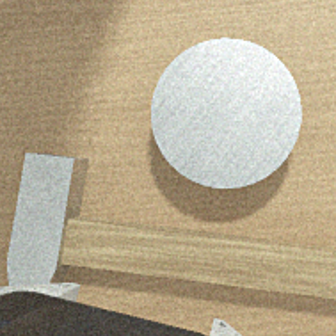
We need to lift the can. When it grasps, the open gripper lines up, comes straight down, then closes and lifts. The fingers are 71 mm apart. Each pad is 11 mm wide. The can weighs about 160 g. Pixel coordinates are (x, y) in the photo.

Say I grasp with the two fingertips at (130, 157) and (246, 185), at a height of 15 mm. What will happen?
A finger hits the can on the way in.
